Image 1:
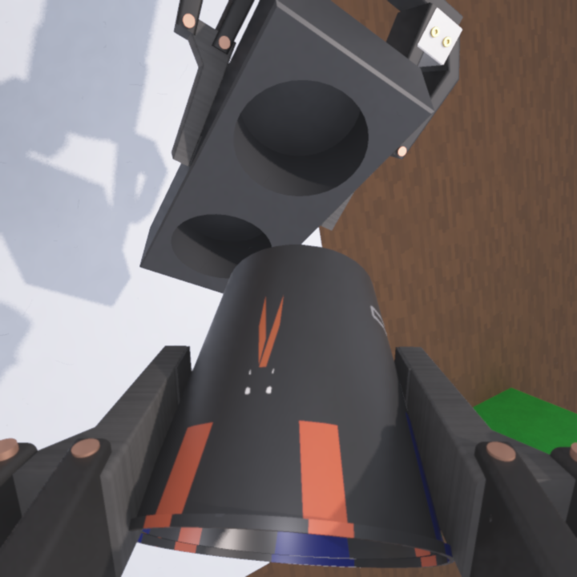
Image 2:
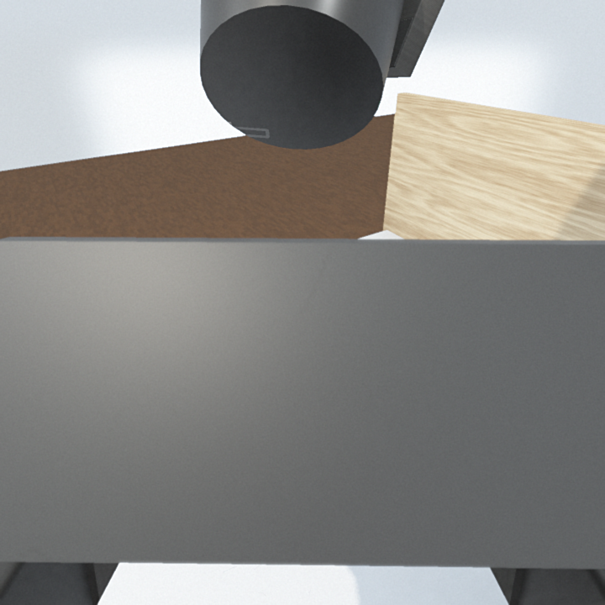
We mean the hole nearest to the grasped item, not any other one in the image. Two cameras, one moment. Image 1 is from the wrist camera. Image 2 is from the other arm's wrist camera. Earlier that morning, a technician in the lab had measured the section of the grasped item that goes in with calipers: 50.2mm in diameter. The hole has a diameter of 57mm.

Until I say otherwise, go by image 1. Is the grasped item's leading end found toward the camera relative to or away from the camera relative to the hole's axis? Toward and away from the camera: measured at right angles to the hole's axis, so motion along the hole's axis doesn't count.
Away

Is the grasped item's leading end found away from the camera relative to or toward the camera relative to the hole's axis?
Away

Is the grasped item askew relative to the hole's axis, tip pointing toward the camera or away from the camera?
Away

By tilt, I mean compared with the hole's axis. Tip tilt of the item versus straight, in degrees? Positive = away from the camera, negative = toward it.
+4°
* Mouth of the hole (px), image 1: (300, 146)
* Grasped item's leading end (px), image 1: (300, 294)
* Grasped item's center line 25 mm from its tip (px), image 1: (296, 358)
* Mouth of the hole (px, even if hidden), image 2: (306, 325)
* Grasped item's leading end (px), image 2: (291, 92)
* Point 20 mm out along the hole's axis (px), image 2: (307, 238)
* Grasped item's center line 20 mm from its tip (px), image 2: (298, 35)
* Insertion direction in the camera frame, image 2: [-0.01, 0.95, -0.31]
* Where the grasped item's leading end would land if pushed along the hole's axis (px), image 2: (286, 334)
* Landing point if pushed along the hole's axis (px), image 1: (299, 164)

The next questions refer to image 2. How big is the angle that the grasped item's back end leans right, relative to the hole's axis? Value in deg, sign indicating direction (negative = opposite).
5

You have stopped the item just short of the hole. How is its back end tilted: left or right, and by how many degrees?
Right, 5°
